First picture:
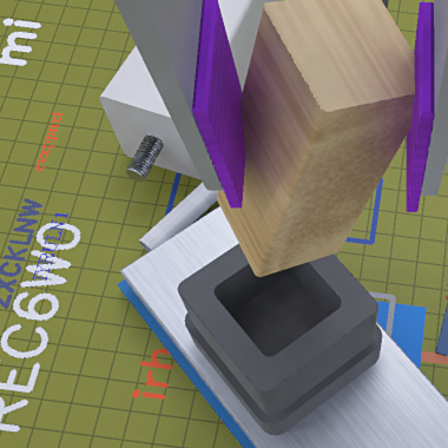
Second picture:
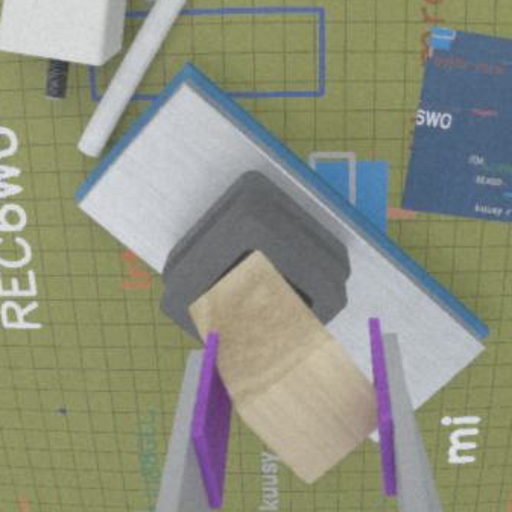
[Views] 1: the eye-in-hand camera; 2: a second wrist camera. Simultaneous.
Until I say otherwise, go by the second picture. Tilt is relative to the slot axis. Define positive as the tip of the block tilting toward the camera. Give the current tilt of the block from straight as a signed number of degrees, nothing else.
-7
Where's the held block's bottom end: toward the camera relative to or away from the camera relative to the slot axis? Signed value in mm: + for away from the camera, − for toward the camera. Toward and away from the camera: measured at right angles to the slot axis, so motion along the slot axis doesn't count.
-8.2
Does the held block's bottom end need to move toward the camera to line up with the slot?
no
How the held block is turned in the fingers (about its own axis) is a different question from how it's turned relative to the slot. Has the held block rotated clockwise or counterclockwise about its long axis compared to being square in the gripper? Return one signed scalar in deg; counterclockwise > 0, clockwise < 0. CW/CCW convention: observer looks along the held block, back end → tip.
+30
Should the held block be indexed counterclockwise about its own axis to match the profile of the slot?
yes
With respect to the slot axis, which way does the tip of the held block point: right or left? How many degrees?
left, 16 degrees
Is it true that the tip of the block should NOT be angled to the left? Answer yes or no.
yes
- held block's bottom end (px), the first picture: (279, 224)
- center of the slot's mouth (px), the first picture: (277, 296)
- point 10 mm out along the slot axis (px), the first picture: (274, 277)
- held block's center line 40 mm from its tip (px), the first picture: (333, 91)
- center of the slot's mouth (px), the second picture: (252, 305)
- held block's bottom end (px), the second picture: (250, 310)
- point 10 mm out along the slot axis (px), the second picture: (251, 324)
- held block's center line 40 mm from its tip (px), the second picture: (304, 390)
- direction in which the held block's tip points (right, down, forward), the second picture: [-0.29, -0.27, 0.92]
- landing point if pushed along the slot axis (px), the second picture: (253, 275)
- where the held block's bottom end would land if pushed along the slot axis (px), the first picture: (285, 266)
